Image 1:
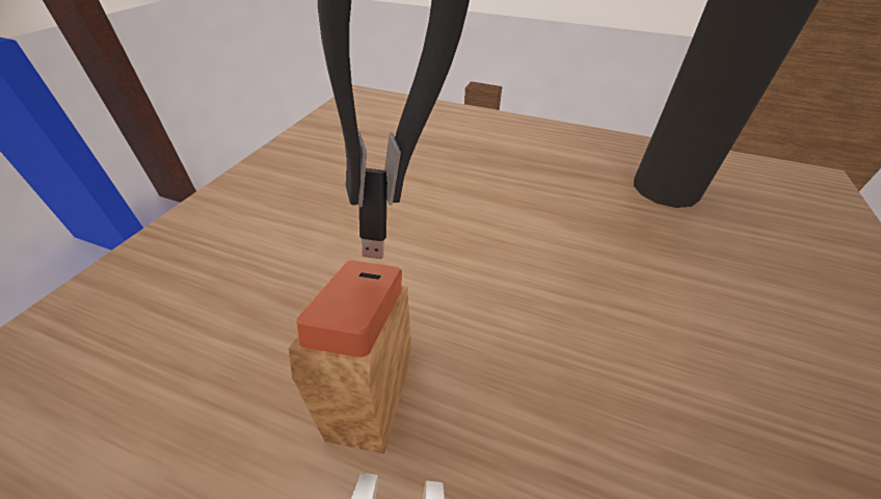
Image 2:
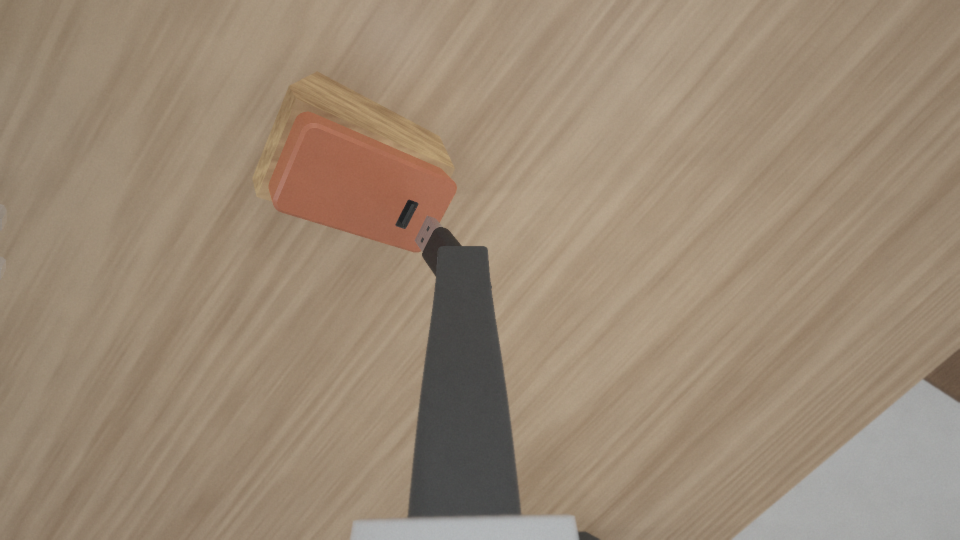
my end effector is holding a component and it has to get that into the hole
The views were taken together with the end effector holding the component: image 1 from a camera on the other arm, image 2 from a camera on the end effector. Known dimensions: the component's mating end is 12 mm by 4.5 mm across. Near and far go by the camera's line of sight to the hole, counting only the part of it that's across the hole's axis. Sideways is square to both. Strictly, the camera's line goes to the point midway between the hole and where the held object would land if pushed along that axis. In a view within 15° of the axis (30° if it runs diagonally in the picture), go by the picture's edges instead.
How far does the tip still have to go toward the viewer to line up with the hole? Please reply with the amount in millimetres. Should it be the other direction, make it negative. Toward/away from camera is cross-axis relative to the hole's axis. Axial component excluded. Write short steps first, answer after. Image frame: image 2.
Image 2: tip at (425, 229), hole at (406, 214)
Image 1: tip at (373, 256), hole at (369, 275)
Let g be the gap along the axis, d the offset away from image 2's camera, and s the offset to the right in image 2
s ≈ 2.4 mm
In image 2 it looks 9.1 mm out along the axis: 0.53 g + 0.85 d - 0.01 s = 9.1
In image 1 it looks 11.3 mm out along the axis: 0.87 g + 0.32 d + 0.38 s = 11.3
Solving: g = 10.4 mm, d = 4.3 mm
=> 4.3

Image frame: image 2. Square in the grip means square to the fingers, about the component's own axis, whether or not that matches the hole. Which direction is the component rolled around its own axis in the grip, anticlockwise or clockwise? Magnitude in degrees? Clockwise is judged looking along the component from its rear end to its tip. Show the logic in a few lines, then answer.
Across its tip, its midline runs from (418, 241) to (431, 216)
Square in the fingers, that would run from (425, 242) to (424, 216)
So it's rolled about 30° clockwise
=> 30 deg clockwise

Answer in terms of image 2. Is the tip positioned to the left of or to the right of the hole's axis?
right
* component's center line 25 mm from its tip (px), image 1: (373, 216)
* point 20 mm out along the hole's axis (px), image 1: (369, 244)
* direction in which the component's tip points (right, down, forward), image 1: [-0.08, 0.90, 0.44]
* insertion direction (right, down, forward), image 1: [-0.08, 0.90, 0.44]
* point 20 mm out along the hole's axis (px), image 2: (423, 236)
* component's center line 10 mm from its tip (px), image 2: (433, 241)
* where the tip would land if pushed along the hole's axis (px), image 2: (416, 218)
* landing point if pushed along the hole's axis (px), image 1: (373, 272)
